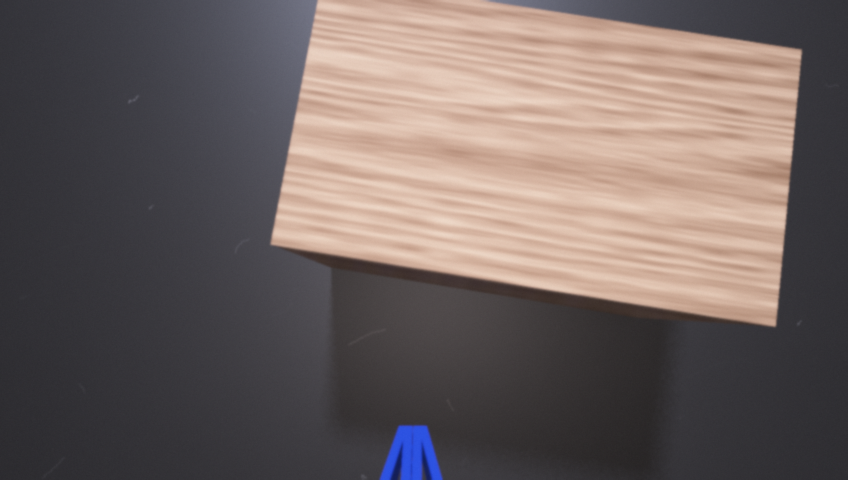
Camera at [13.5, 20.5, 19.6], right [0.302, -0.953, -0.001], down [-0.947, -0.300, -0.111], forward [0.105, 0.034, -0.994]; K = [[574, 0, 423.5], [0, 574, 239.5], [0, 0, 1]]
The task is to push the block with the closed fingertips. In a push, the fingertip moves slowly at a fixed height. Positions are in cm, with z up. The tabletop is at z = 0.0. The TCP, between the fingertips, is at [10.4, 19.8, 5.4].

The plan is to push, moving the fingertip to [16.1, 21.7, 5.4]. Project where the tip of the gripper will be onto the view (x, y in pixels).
[409, 187]

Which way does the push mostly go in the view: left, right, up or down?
up

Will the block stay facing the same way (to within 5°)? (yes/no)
no

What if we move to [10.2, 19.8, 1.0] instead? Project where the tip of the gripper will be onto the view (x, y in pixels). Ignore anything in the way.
[414, 409]
